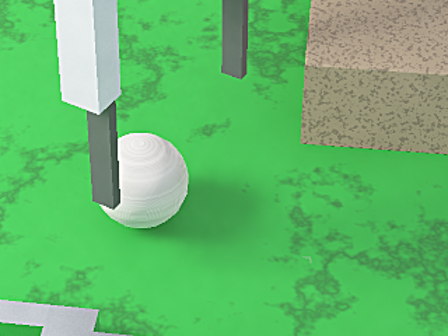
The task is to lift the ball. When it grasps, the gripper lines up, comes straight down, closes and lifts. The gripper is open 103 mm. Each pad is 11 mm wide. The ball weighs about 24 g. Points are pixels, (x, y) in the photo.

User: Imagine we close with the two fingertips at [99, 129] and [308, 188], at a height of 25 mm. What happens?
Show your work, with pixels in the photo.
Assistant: Way in: clear.
The fingers overlap it by 10 mm from their tips.
They only catch its edge, so the first finger pushes it aside.
Answer: A finger catches its edge, and pushes it aside.
